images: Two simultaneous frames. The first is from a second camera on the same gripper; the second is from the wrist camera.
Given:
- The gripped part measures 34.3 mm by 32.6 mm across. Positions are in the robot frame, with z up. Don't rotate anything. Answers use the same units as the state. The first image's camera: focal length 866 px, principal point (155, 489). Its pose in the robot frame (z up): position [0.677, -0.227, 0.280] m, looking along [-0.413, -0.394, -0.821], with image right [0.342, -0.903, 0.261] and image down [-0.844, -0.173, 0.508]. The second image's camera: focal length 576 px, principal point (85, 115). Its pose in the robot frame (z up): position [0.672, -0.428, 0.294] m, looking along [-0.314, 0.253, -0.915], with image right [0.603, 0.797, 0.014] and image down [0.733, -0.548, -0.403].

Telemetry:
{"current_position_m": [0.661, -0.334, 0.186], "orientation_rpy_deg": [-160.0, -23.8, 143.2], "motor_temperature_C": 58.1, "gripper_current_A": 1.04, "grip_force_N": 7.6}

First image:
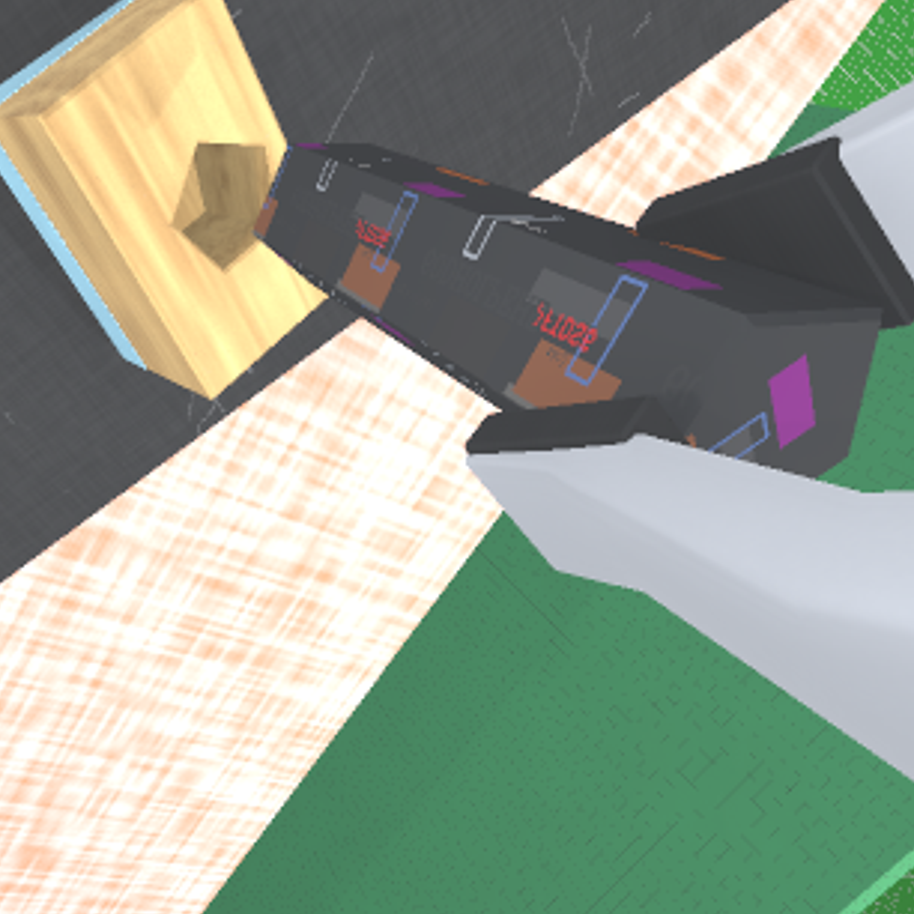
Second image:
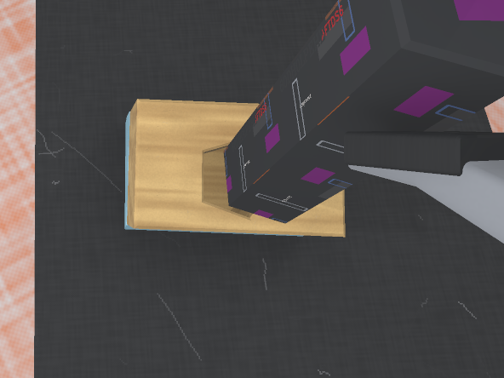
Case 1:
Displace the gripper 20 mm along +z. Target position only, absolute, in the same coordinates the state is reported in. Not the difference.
[0.661, -0.334, 0.206]
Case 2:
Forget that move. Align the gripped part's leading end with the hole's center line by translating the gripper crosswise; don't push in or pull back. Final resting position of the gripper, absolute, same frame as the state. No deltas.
[0.659, -0.333, 0.187]
